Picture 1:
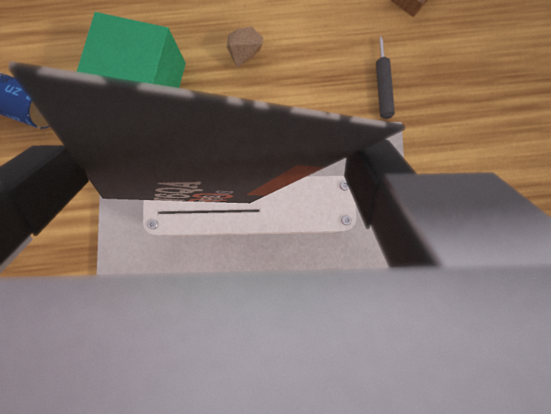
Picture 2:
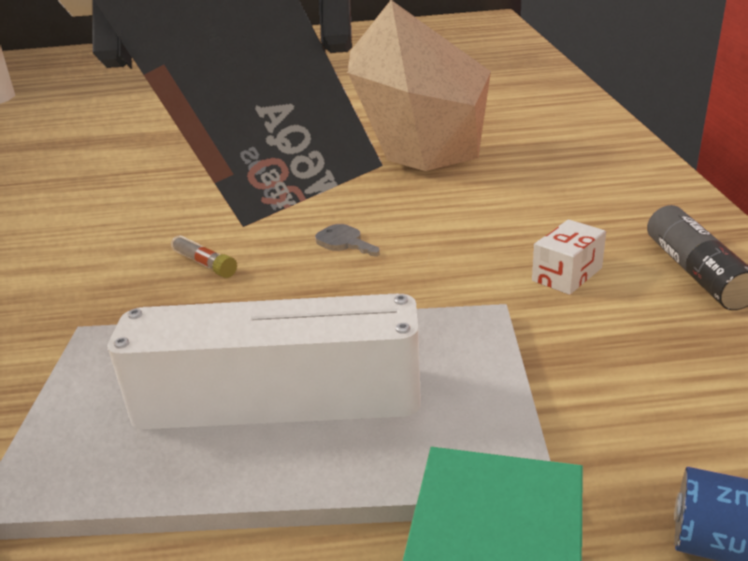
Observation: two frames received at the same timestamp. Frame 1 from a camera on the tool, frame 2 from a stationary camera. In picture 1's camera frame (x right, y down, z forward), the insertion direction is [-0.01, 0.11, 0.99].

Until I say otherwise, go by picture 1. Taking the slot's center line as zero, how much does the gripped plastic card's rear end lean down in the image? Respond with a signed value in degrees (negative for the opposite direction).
-2
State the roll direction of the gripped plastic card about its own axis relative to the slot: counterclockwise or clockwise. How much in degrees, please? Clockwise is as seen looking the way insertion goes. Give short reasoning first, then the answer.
Across its leading end, its midline runs from (107, 197) to (246, 202)
Matched to the slot, that would run from (107, 197) to (246, 202)
So it's rolled about 0°
So: 0 degrees
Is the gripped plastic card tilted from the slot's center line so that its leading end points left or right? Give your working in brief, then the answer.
Leading end at (182, 200)
50 mm back along its center line: (206, 167)
If it were straight, that would be at (120, 172)
The difference has a component of 79.8 px right
At about 4.29 px/mm, that's 79.8 / 4.29 = 18.6 mm
Its rear end leans asin(18.6 / 50) = 22° that way, so its leading end points left
So: Left
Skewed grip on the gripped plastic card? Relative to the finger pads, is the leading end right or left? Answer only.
Left
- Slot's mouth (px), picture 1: (208, 211)
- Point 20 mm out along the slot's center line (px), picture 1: (199, 207)
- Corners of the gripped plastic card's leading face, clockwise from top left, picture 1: (107, 196), (246, 201), (246, 203), (107, 199)
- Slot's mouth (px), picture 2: (324, 314)
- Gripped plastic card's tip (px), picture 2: (311, 197)
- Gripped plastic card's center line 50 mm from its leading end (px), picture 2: (235, 66)
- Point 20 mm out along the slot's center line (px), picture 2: (319, 268)
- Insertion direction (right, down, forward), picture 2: [0.06, 0.85, 0.53]
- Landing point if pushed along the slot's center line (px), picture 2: (324, 314)
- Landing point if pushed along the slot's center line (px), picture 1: (207, 211)
